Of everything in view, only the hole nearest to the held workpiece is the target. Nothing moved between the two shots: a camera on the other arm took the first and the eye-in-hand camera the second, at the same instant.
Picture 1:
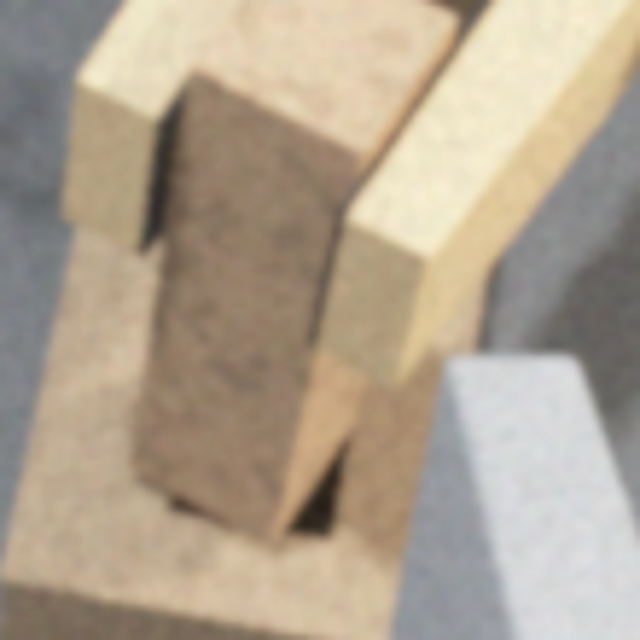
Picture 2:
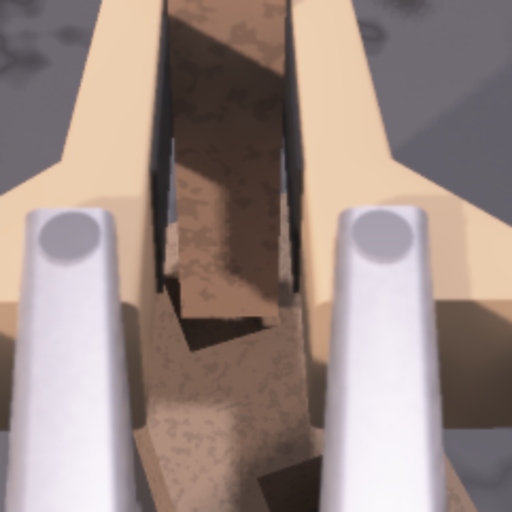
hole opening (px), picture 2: [220, 299]
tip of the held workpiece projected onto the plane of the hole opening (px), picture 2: [229, 290]
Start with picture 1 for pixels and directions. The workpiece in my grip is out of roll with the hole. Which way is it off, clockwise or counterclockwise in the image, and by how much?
Clockwise, by 20.3°.
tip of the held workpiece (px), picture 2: [229, 277]
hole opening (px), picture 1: [261, 455]
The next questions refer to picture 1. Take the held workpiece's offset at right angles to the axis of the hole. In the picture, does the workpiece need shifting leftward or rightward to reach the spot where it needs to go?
It needs shifting rightward.
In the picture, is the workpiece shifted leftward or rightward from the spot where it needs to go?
It's shifted leftward.
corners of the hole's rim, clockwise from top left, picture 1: [192, 371], [357, 400], [332, 542], [164, 511]
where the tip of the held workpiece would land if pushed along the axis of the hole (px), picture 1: [238, 463]
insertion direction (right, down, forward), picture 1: [0.09, 0.52, 0.85]
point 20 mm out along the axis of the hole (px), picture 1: [284, 307]
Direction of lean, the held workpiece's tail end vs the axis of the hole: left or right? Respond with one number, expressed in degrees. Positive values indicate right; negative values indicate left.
1.7
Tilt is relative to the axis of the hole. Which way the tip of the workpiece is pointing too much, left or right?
It points too much to the left.
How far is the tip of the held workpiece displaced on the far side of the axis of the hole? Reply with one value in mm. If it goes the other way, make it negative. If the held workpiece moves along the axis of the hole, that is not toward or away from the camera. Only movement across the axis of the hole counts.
-0.9
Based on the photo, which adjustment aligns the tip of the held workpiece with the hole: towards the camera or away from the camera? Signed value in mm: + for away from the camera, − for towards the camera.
0.9
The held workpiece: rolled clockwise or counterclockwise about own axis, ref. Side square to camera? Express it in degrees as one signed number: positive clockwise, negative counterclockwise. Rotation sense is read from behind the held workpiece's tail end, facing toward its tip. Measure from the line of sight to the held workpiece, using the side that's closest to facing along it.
19.6
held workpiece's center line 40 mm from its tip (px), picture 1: [305, 127]
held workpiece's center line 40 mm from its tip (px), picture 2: [227, 22]
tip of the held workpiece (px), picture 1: [240, 446]
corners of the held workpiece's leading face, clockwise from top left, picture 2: [184, 240], [274, 240], [277, 316], [181, 317]
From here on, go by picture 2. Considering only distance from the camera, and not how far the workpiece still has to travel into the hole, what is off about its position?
It is too far from the camera
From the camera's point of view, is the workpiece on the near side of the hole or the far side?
The far side.
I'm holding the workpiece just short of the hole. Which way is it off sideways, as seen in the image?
Right.
